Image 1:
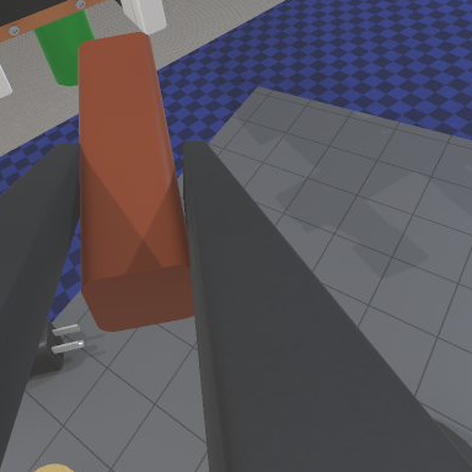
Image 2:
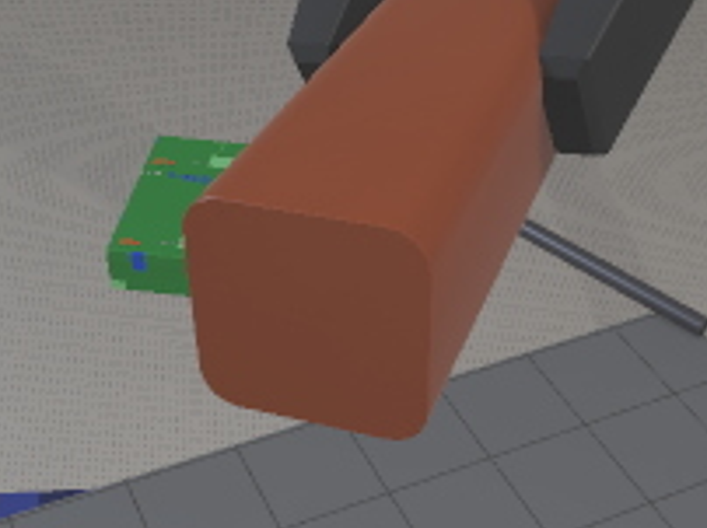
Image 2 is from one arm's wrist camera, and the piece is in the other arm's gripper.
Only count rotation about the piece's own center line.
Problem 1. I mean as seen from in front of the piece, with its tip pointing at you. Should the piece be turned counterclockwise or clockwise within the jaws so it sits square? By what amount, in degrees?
6.6° counterclockwise
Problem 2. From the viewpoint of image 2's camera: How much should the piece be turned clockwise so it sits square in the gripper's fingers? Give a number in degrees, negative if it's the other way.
-6.6
